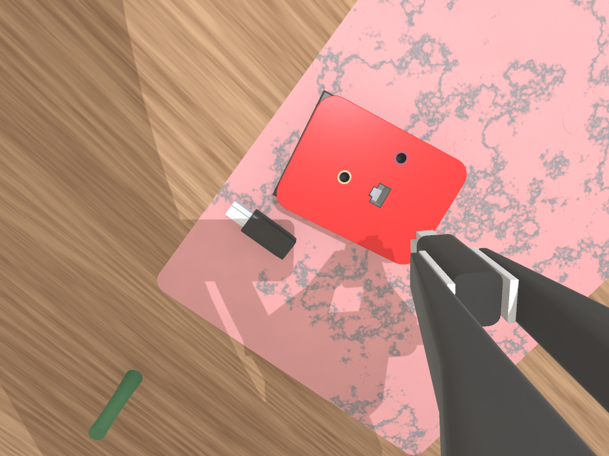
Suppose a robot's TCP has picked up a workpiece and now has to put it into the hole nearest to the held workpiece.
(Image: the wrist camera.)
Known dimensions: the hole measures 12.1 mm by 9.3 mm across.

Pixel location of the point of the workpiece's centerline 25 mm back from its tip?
(445, 267)
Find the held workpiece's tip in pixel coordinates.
(424, 244)
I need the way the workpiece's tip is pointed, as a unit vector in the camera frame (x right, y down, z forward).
[0.00, -0.27, 0.96]
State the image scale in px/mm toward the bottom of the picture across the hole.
1.6
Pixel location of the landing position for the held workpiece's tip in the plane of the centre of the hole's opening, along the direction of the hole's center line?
(383, 201)
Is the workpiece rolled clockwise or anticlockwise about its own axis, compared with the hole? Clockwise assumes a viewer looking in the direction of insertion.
anticlockwise
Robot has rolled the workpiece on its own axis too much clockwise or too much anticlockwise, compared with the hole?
anticlockwise
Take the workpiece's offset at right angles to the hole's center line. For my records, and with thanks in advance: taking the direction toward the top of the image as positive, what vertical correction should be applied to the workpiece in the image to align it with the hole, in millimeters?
+4 mm
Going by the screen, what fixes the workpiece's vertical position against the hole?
Bring it higher
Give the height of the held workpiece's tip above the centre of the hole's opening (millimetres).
85 mm
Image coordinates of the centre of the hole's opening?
(380, 195)
